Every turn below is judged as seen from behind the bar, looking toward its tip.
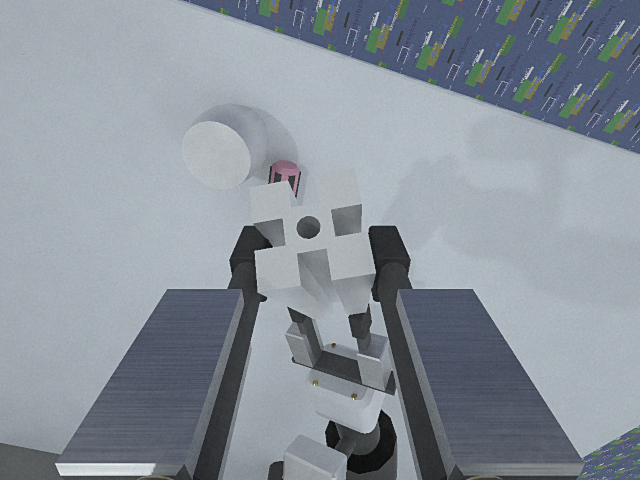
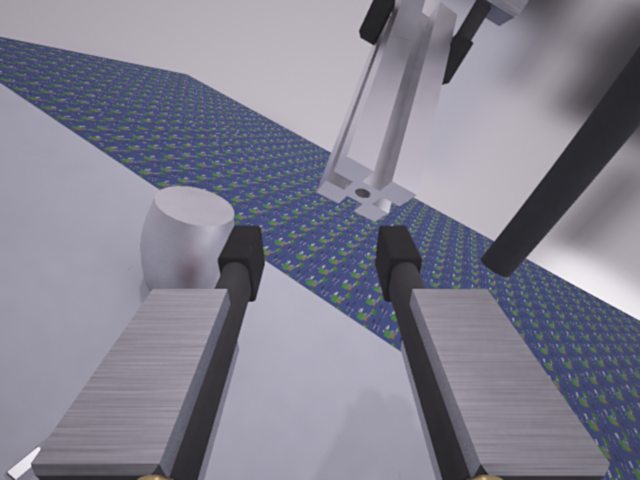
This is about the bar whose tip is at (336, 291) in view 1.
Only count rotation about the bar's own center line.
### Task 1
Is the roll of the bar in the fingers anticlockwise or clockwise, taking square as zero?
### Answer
Anticlockwise
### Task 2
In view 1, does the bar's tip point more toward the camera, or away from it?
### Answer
Away
